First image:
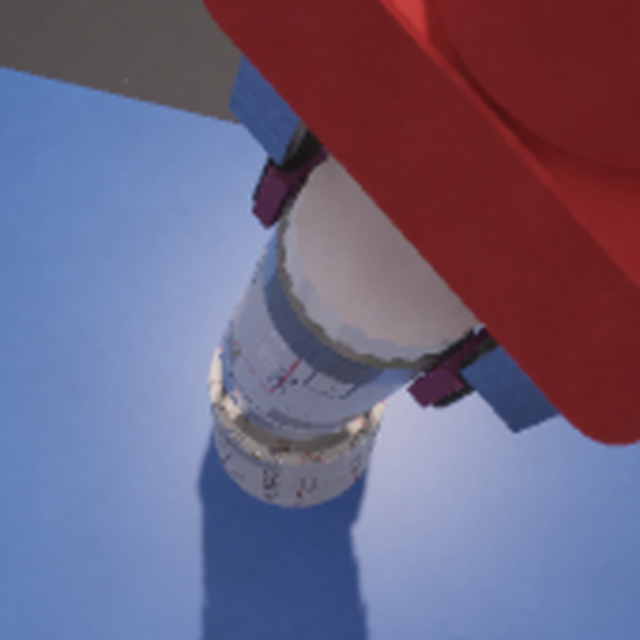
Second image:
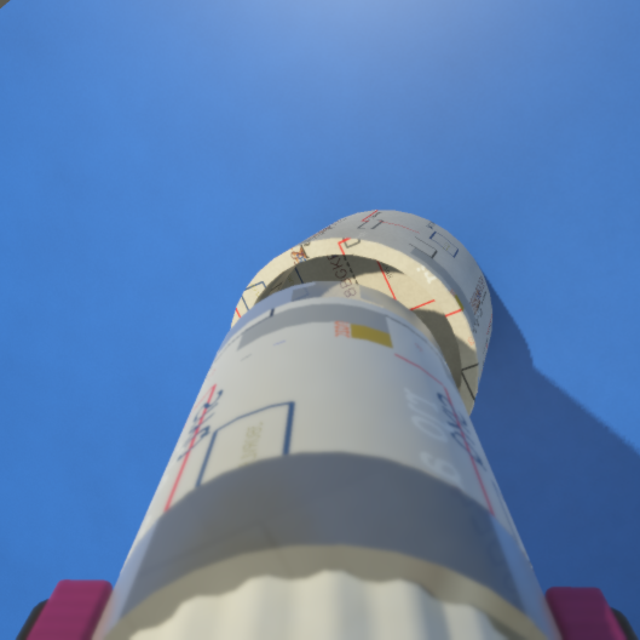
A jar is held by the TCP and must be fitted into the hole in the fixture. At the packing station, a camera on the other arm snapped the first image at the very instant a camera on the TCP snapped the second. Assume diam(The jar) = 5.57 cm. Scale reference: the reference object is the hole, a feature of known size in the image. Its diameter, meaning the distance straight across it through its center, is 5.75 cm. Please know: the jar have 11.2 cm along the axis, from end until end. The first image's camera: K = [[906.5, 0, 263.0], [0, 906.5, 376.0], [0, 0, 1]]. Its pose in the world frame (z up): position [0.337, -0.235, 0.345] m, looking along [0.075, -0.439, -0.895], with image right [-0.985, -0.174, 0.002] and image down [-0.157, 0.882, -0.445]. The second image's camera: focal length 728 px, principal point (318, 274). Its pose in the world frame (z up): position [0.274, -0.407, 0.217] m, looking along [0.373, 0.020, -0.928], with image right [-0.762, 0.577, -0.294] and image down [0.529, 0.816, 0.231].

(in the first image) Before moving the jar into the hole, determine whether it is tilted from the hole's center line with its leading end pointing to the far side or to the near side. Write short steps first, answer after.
Leading end at (297, 362)
50 mm back along its center line: (335, 318)
If it were straight, that would be at (303, 285)
The difference has a component of 27.3 px to the near side
At about 2.89 px/mm, that's 27.3 / 2.89 = 9.4 mm
Its back end leans asin(9.4 / 50) = 11° that way, so its leading end points to the far side
Answer: Far side
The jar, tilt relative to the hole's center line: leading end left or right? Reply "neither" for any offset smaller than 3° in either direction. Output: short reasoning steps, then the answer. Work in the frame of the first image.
Leading end at (297, 362)
50 mm back along its center line: (335, 318)
If it were straight, that would be at (303, 285)
The difference has a component of 34.1 px right
At about 3.37 px/mm, that's 34.1 / 3.37 = 10.1 mm
Its back end leans asin(10.1 / 50) = 12° that way, so its leading end points left
Answer: Left
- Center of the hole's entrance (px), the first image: (298, 380)
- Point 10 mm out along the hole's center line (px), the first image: (299, 367)
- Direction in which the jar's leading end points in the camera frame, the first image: [-0.19, 0.24, 0.95]
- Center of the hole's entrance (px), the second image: (347, 365)
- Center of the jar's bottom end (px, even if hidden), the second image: (329, 394)
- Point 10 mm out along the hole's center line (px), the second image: (336, 379)
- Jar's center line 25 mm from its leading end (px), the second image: (329, 444)
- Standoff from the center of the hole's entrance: 15.9 mm
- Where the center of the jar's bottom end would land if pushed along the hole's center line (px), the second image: (347, 370)
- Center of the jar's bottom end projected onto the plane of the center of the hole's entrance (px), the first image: (295, 382)
